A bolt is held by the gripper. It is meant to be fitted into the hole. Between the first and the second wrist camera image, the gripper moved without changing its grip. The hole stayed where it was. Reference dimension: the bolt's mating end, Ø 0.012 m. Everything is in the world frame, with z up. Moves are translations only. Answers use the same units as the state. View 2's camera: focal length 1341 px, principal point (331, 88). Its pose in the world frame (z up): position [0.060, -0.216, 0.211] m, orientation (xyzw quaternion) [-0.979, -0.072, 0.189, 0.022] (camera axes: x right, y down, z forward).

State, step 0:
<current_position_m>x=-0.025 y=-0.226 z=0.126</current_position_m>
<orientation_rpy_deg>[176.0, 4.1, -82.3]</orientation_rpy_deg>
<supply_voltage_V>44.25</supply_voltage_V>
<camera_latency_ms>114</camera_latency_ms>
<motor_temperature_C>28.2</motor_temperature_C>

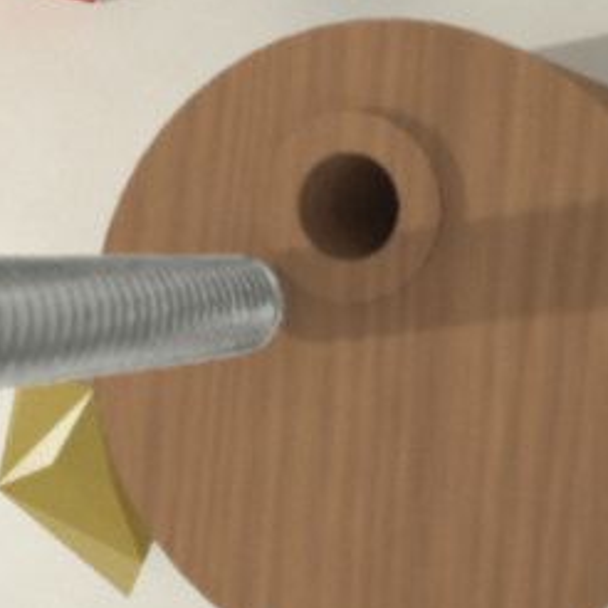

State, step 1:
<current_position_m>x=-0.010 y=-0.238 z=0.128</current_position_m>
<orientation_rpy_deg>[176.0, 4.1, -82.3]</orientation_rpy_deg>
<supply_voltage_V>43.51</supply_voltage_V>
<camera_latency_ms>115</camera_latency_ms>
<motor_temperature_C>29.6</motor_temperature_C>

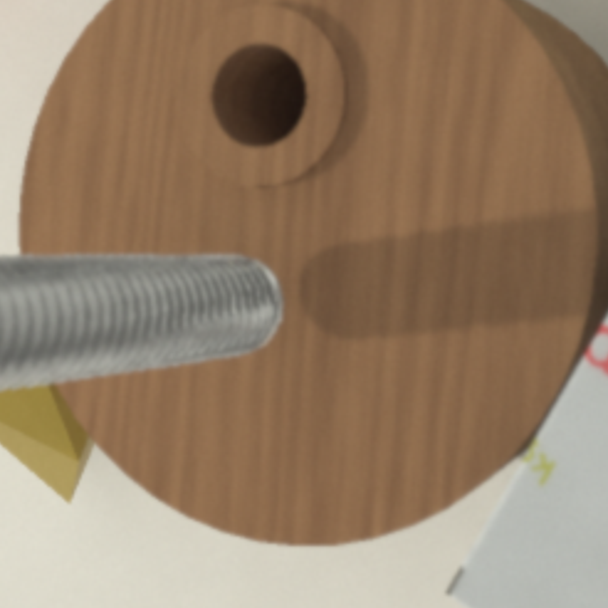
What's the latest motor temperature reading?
29.6 C
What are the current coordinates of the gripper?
x=-0.010 y=-0.238 z=0.128
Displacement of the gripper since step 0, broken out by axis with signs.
x=0.015 y=-0.012 z=0.002
